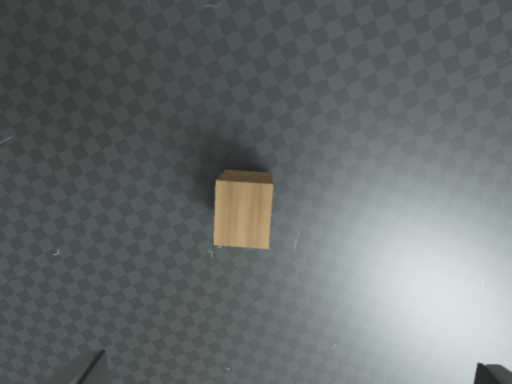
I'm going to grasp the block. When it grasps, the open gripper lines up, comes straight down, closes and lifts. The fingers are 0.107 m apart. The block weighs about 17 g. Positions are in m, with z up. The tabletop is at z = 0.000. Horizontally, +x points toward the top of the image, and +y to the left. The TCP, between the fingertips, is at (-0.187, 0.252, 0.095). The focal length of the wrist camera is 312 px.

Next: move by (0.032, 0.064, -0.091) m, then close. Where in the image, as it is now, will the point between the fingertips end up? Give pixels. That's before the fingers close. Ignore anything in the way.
(163, 194)

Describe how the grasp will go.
A finger hits the block on the way in.

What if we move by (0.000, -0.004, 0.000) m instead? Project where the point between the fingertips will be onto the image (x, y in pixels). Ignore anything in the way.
(299, 372)

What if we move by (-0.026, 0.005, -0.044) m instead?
(269, 344)

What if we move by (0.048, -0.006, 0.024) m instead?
(333, 253)

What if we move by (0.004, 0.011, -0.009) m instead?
(251, 338)

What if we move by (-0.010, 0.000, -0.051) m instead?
(280, 304)
